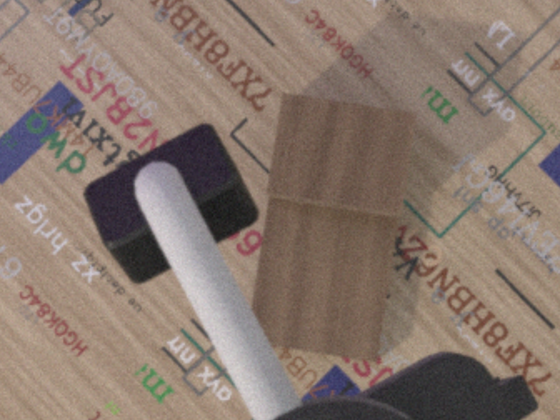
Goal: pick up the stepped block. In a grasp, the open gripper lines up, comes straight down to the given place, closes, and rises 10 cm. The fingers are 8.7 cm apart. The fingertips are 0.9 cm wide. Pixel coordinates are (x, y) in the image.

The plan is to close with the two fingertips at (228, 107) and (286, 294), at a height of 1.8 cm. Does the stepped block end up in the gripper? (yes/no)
no
